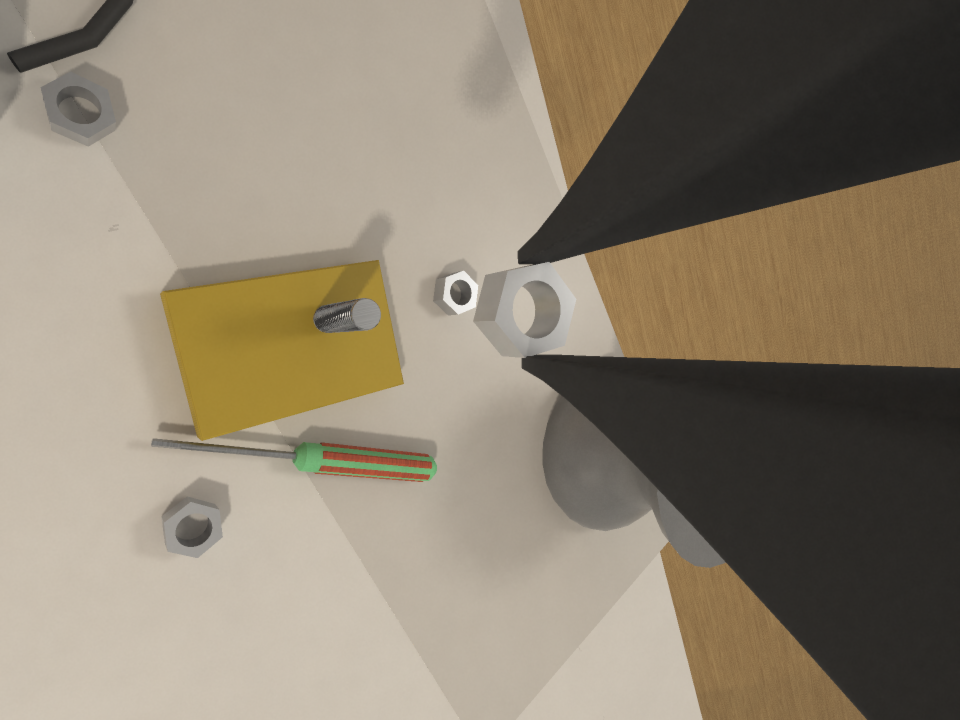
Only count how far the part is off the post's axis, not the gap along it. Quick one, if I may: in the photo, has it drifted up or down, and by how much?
Down, 3.6 mm
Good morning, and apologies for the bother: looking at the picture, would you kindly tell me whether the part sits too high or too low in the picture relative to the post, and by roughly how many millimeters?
Too low, by 3.6 mm
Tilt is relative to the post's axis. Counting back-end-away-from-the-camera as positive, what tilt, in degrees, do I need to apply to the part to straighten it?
6 degrees
